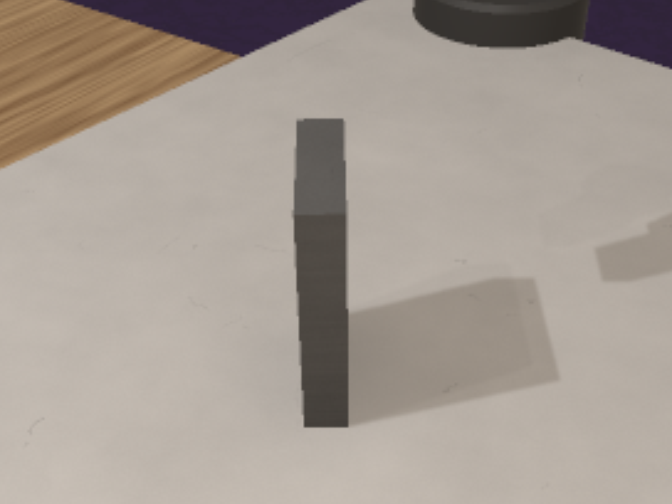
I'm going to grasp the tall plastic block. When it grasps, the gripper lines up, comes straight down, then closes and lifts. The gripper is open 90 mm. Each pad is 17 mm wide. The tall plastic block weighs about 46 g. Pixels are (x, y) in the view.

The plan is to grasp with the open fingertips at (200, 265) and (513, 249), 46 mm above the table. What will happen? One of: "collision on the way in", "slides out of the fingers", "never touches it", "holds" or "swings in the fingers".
holds
